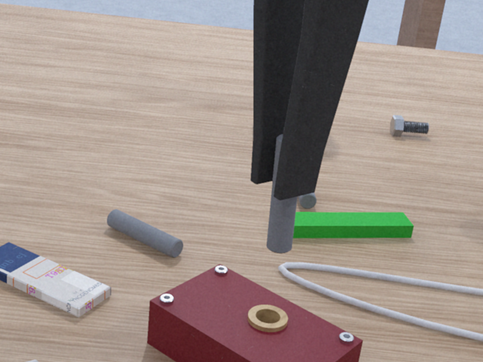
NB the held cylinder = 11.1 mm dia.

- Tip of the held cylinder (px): (278, 248)
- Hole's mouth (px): (268, 316)
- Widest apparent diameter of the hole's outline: 25 px
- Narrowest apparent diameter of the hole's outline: 14 px
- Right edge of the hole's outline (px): (280, 318)
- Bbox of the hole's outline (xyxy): [255, 308, 280, 323]
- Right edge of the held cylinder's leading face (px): (290, 249)
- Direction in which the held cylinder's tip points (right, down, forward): [-0.07, 0.92, 0.40]
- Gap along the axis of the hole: 0.0356 m
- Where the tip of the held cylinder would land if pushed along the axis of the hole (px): (269, 315)
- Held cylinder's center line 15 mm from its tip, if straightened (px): (283, 217)
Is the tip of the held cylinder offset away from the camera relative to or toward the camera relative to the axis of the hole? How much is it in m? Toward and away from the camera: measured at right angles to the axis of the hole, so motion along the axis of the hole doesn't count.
0.0003 m away
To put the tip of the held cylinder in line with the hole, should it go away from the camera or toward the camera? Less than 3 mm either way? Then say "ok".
ok
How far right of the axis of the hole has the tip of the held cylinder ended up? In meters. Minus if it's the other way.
0.0006
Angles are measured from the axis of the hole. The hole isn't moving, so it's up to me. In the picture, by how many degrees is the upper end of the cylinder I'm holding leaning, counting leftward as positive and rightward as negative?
2.0°
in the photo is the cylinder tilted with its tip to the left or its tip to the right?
right
